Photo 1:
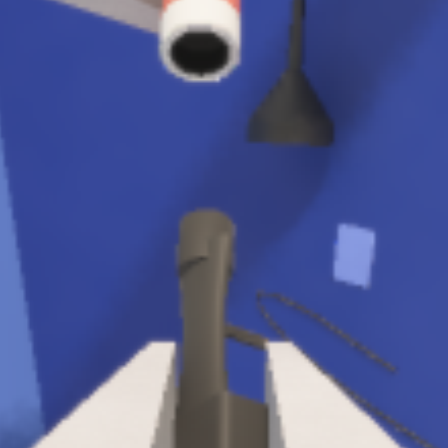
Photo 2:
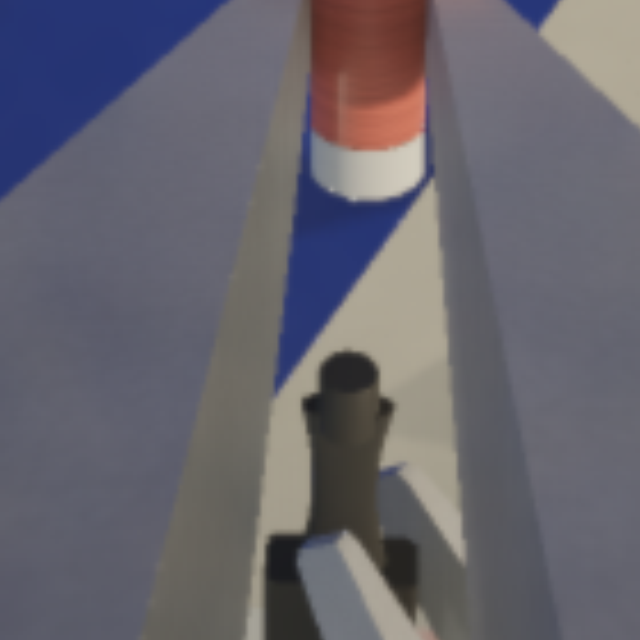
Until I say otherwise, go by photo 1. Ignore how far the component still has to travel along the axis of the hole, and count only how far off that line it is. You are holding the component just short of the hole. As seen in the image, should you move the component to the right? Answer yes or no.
No
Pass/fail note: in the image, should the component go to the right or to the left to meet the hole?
To the left
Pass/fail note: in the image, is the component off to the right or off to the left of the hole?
Off to the right
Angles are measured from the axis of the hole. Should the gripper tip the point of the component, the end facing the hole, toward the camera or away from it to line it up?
Away from it
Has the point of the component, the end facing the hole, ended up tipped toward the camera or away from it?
Toward the camera
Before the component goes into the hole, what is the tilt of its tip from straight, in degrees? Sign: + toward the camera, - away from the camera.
+2°
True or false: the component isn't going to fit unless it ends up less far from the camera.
True
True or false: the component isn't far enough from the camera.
False
